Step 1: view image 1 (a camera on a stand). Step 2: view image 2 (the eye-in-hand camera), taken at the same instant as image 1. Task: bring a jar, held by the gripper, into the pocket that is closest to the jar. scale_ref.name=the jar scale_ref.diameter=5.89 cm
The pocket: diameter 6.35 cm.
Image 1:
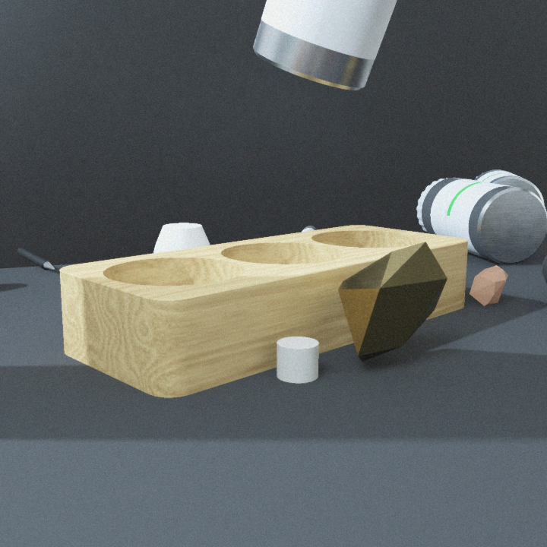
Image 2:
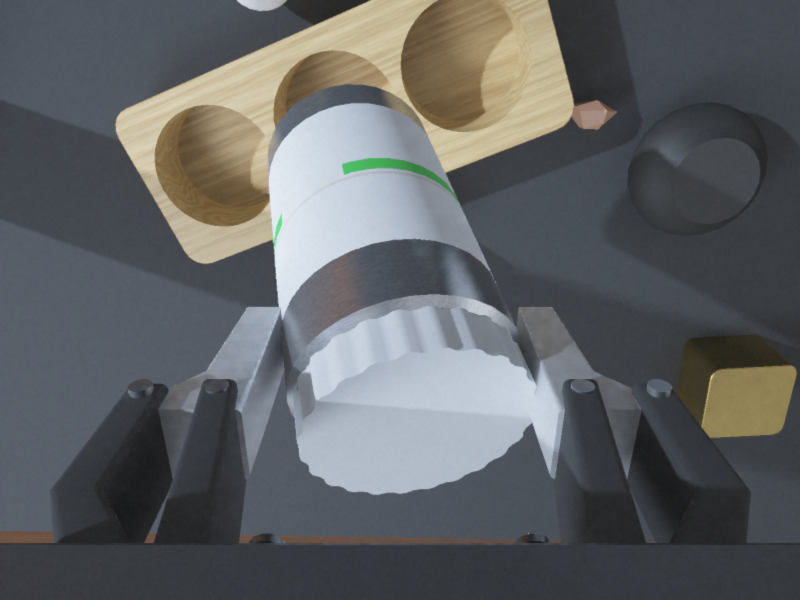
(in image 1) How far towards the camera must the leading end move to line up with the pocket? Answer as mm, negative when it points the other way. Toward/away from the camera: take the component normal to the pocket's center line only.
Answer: 5
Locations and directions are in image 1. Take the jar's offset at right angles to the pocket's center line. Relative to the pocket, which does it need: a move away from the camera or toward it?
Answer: toward
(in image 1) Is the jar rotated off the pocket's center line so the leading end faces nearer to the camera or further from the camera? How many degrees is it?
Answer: 13° further
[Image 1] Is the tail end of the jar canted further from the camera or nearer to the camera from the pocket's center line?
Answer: Nearer
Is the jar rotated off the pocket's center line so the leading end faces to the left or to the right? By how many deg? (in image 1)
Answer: 18° left
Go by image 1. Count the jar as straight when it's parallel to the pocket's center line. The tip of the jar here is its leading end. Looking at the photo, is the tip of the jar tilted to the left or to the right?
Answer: To the left.
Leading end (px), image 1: [307, 70]
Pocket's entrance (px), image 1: [281, 252]
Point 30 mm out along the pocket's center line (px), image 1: [282, 194]
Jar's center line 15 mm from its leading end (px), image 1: [317, 40]
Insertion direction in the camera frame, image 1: [-0.01, 0.98, 0.21]
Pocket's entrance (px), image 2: [336, 118]
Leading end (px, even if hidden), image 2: [349, 159]
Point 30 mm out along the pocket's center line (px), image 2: [330, 129]
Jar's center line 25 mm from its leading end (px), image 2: [359, 198]
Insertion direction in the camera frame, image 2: [0.00, -0.43, 0.90]
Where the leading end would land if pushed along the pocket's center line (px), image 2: [363, 119]
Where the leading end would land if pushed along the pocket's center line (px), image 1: [305, 251]
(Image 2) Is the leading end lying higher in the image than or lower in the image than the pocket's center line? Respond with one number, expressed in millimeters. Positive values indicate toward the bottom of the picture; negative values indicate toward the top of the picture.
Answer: 0
